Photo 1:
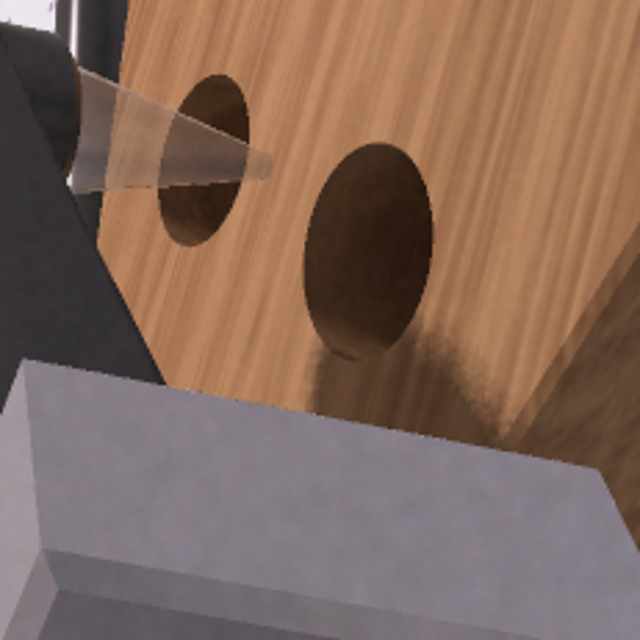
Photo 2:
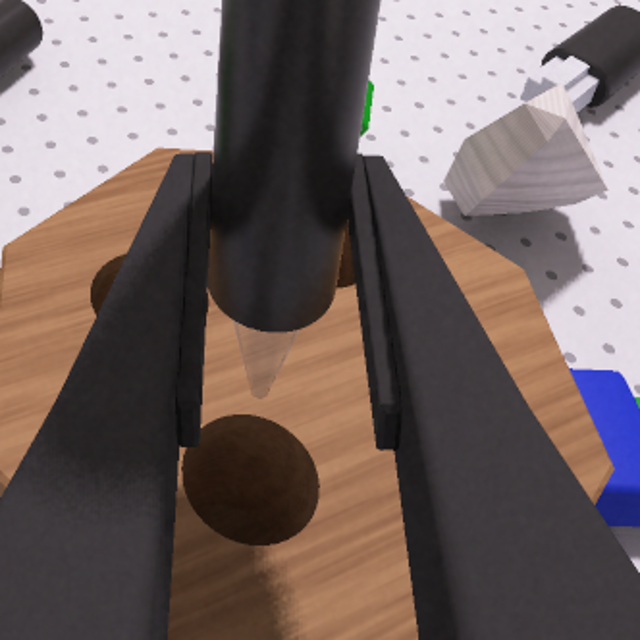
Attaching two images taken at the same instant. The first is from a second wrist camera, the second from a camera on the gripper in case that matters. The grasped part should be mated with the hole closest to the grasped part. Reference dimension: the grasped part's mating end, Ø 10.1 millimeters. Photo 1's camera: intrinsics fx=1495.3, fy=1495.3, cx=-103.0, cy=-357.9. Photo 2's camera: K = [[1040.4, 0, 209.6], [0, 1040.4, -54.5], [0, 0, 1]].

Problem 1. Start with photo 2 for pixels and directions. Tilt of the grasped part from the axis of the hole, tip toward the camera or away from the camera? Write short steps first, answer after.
If it were straight, the grasped part would be seen about 39° from end-on
It's seen about 35° from end-on
Its back end leans 39 - 35 = 4° toward the camera, so its tip points away from the camera
Final answer: Away
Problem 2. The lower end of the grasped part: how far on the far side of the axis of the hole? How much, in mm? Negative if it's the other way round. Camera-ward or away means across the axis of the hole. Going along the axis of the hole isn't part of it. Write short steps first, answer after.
Photo 2: tip at [259, 390], hole at [250, 476]
Photo 1: tip at [266, 166], hole at [364, 248]
Let g be the gap along the axis, d the offset away from photo 2's camera, and s the offset to the right in photo 2
s ≈ -1.7 mm
In photo 2 it looks 8.8 mm out along the axis: 0.58 g + 0.82 d + 0.01 s = 8.8
In photo 1 it looks 8.4 mm out along the axis: 0.82 g + 0.36 d - 0.43 s = 8.4
Solving: g = 6.7 mm, d = 6.0 mm
Final answer: 6.0
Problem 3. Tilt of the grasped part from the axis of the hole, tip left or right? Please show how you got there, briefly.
Tip at [259, 390]
50 mm back along its center line: [295, 51]
If it were straight, that would be at [353, 41]
The difference has a component of 53.0 px left
At about 10.88 px/mm, that's 53.0 / 10.88 = 4.9 mm
Its back end leans asin(4.9 / 50) = 6° that way, so its tip points right
Final answer: Right
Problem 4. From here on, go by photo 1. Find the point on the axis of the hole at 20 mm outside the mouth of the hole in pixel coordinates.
[134, 173]
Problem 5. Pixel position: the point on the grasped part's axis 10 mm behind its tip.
[151, 144]
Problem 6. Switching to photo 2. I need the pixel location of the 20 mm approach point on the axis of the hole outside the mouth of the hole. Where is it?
[283, 359]
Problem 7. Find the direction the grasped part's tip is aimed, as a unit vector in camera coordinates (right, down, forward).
[-0.04, 0.85, 0.53]
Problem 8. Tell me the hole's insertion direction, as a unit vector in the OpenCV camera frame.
[-0.15, 0.86, 0.48]
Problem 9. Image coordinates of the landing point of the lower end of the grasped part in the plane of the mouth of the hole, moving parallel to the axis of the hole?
[249, 426]
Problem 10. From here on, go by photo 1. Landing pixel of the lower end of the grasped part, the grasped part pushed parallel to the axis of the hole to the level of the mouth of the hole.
[336, 189]
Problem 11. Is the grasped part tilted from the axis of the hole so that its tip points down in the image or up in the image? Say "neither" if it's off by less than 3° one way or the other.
Up
